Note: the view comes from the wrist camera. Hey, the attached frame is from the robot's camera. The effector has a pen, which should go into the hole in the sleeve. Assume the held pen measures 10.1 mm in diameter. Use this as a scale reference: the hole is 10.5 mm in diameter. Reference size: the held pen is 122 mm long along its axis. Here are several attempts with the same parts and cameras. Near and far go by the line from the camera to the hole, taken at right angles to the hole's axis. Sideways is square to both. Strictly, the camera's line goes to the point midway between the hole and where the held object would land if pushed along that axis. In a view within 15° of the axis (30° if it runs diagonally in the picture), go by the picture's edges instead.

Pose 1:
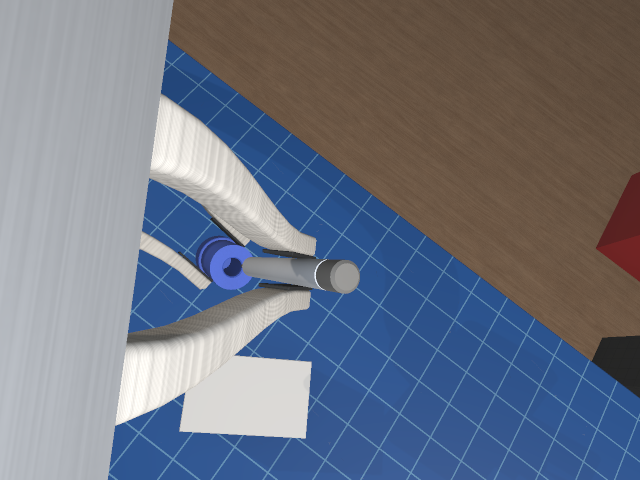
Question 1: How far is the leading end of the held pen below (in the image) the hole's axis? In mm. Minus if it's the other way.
-0.8
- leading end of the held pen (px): (242, 265)
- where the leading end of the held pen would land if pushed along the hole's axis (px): (241, 265)

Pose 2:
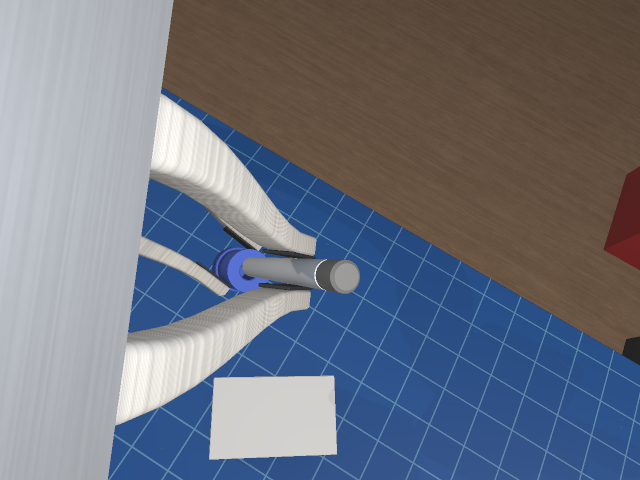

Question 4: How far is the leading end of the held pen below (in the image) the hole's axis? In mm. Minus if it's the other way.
-3.3
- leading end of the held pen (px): (242, 265)
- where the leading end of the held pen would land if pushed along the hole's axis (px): (239, 265)

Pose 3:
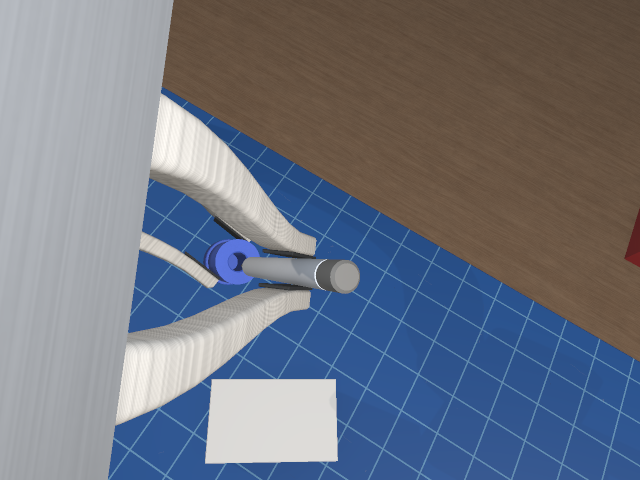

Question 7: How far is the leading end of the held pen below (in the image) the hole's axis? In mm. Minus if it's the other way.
+2.2
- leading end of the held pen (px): (242, 265)
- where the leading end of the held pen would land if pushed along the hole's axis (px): (241, 265)

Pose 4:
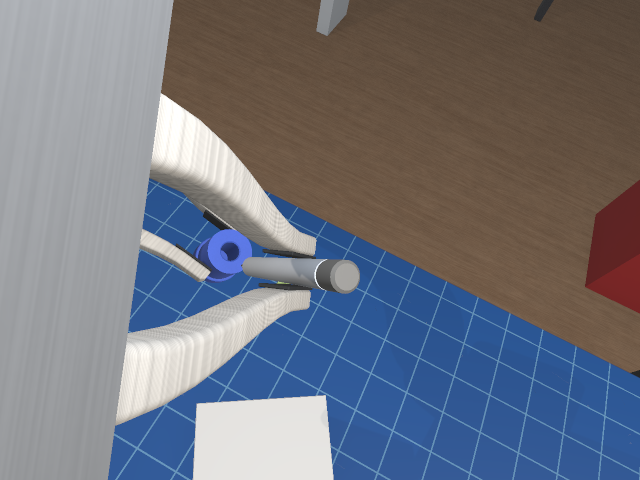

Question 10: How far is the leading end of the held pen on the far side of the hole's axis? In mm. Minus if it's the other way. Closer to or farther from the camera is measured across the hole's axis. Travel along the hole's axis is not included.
+1.1
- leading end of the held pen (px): (242, 265)
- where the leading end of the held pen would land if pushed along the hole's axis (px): (240, 266)

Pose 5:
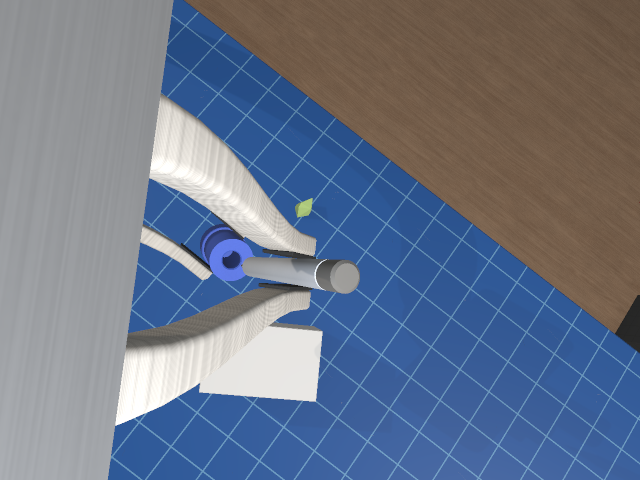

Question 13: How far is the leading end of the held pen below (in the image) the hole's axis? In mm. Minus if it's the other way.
+0.7
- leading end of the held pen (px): (242, 265)
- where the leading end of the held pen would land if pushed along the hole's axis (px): (238, 260)

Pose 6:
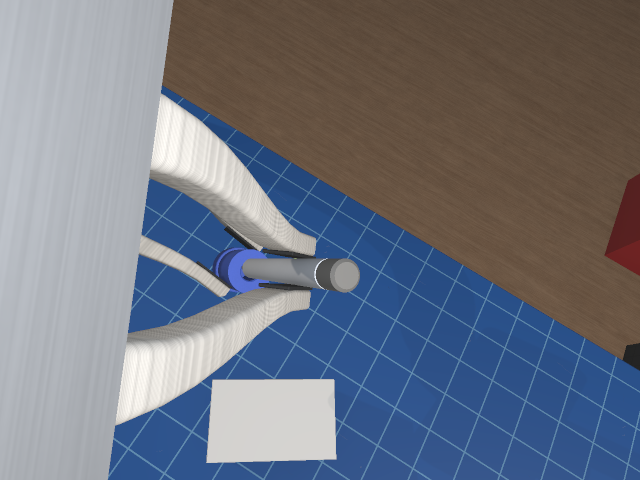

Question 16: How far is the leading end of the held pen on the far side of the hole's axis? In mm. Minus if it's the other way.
-5.5
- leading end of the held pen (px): (242, 267)
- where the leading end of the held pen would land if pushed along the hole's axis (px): (241, 267)

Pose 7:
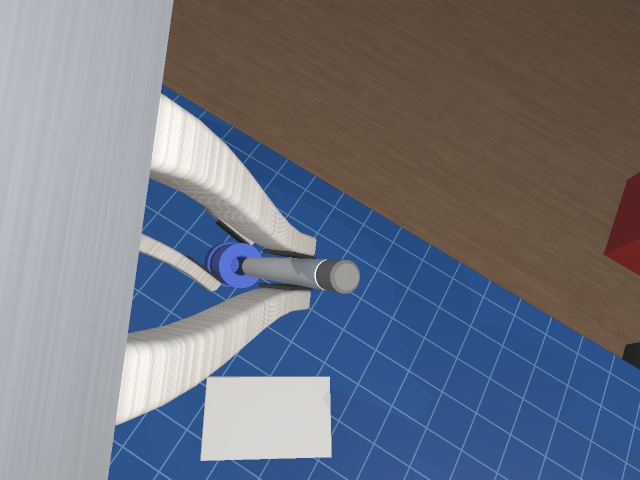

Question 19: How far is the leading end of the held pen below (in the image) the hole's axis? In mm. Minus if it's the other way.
0.0
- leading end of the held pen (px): (242, 265)
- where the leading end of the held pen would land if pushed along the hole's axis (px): (241, 265)

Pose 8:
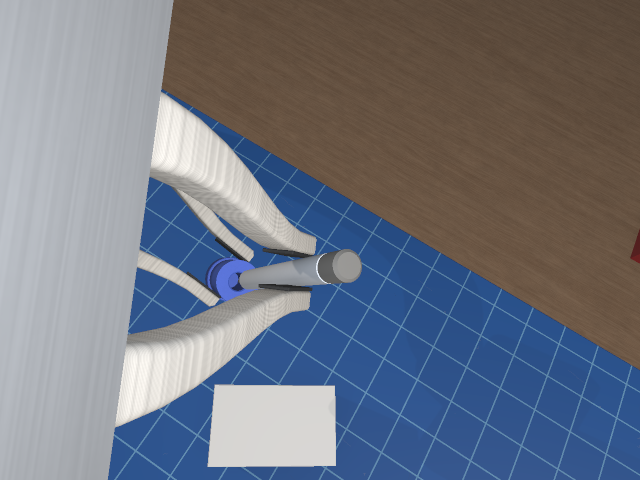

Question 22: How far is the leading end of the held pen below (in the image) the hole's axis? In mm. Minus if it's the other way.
-0.9
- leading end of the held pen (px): (238, 281)
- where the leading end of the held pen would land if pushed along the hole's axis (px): (234, 280)
